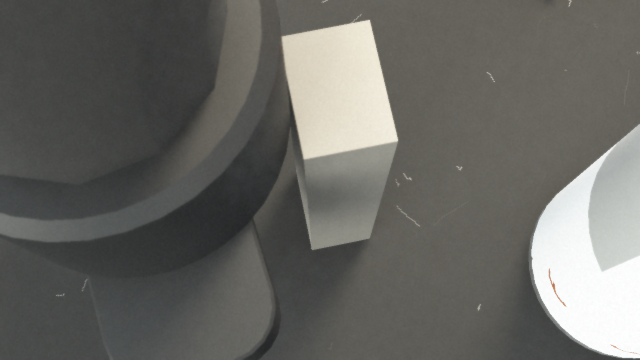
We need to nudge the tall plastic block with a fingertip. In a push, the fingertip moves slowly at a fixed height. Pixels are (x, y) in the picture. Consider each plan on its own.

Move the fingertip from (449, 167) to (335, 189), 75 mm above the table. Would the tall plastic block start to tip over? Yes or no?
Yes

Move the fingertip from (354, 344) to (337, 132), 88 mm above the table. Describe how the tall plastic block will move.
It starts to tip over.
